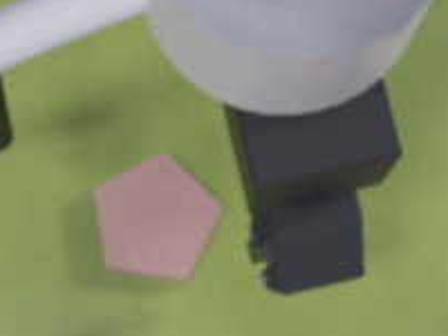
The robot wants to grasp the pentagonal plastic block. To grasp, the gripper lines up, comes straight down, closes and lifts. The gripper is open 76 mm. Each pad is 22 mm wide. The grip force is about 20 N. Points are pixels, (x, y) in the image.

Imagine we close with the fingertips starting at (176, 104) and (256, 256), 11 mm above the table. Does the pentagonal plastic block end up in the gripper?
No.
